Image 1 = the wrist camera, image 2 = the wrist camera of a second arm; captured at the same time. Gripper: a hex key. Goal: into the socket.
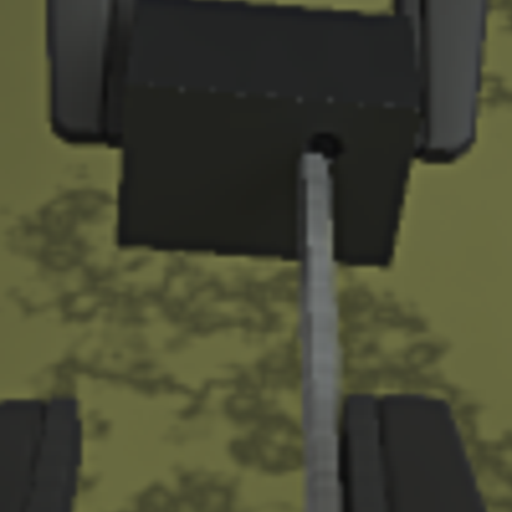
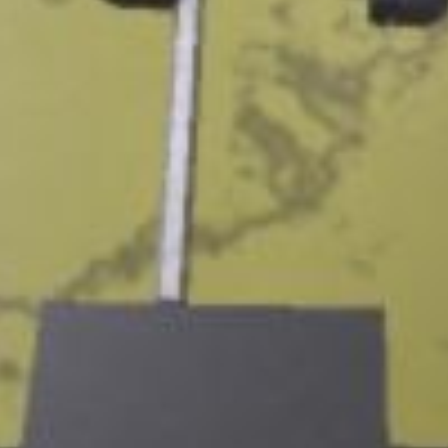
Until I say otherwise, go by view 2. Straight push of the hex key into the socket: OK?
Not yet. Tilt the hex key's back end 3° farther from the camera, pivoting on its tip. Twist it 2° clockwise, as seen from its back end. Move the hex key 1 mm left. Then push it straight in.
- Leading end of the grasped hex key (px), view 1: [311, 163]
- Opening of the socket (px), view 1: [324, 149]
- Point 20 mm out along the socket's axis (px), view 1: [328, 295]
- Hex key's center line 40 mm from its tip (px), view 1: [326, 491]
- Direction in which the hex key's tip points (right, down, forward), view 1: [-0.02, -0.49, 0.87]
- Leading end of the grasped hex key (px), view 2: [170, 306]
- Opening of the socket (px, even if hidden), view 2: [153, 330]
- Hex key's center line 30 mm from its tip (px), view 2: [187, 28]
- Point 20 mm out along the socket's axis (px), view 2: [170, 139]
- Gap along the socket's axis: 2 mm
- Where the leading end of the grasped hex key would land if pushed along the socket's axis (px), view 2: [168, 331]
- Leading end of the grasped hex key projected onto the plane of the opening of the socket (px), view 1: [311, 147]
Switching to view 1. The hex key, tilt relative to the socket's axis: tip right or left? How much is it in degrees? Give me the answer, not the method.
Left, 1°
